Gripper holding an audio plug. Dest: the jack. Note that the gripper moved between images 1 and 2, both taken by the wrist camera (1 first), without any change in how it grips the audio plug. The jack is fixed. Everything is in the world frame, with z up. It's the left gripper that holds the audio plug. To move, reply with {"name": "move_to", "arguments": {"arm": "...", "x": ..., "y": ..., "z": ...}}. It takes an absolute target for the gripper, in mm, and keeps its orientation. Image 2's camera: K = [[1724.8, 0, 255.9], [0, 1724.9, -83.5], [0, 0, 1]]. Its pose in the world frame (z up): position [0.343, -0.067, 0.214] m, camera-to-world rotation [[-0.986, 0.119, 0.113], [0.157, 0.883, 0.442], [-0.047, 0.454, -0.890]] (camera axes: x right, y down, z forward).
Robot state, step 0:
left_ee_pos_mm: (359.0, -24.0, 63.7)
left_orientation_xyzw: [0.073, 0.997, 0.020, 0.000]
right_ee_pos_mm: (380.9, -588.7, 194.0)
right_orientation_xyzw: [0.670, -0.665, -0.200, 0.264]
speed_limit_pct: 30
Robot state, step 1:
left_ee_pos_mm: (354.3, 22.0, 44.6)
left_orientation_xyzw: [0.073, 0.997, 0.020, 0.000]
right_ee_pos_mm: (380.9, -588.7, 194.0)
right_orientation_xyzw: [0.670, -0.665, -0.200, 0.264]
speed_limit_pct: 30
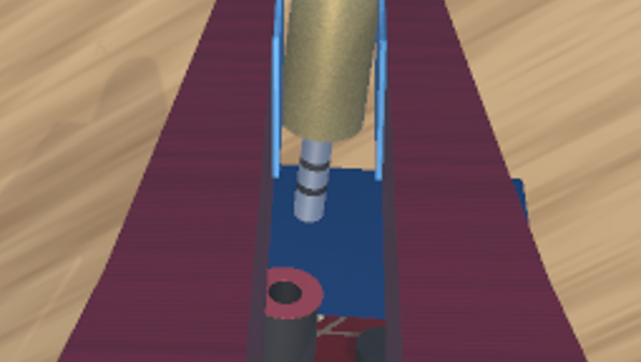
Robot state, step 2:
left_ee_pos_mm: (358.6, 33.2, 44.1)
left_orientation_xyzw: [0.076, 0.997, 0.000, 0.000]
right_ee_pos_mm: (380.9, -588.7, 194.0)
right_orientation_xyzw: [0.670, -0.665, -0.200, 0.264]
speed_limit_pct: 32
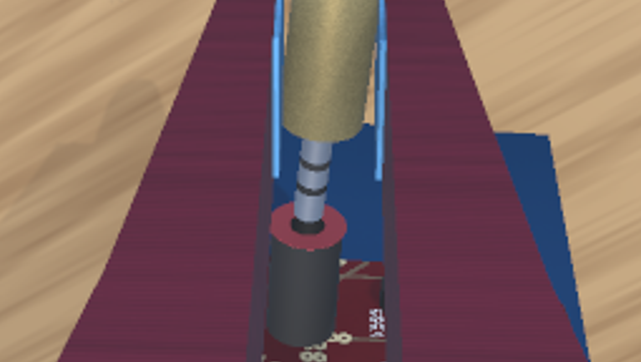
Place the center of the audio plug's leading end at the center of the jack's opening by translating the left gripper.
{"name": "move_to", "arguments": {"arm": "left", "x": 358.9, "y": 34.8, "z": 43.6}}
